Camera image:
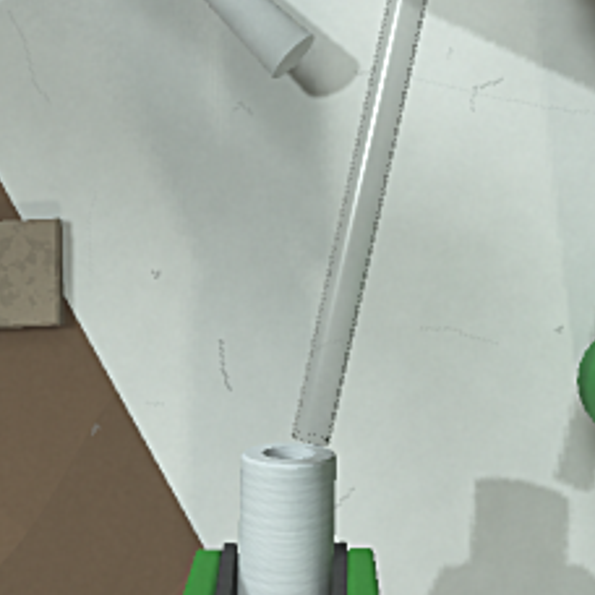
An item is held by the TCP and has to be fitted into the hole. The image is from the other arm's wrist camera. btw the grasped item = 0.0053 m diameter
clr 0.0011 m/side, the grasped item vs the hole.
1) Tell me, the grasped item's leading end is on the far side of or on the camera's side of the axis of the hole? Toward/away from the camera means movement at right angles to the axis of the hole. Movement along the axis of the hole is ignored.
Camera's side
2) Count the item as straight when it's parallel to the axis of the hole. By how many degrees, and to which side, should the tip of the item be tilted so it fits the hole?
11° to the right
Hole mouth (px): (289, 452)
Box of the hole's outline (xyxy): [262, 446, 315, 459]
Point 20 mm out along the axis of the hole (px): (292, 310)
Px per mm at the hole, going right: 7.1
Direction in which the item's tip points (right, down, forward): [-0.21, 0.98, 0.00]
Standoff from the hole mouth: 0.4 cm
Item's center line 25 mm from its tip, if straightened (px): (315, 252)
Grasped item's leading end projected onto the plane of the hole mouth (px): (310, 465)
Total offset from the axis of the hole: 0.7 cm
